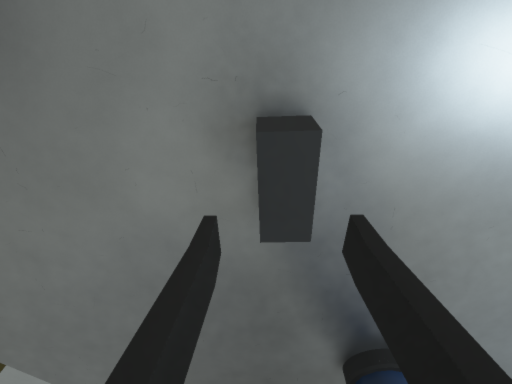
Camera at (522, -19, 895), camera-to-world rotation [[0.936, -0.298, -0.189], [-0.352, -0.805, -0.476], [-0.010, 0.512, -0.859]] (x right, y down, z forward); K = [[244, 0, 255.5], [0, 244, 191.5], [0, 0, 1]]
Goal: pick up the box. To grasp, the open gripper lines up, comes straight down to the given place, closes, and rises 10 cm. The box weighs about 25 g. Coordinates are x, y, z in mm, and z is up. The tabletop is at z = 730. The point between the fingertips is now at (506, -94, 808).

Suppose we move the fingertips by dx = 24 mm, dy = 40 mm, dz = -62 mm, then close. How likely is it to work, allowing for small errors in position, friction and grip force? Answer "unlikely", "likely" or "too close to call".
too close to call

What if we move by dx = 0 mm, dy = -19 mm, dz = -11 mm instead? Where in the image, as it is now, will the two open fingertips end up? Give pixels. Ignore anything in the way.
(236, 247) and (345, 246)

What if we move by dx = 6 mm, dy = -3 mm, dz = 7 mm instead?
(232, 246) and (366, 246)

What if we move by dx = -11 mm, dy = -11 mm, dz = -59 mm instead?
(223, 195) and (307, 194)

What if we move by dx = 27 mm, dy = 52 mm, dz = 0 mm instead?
(225, 107) and (397, 104)
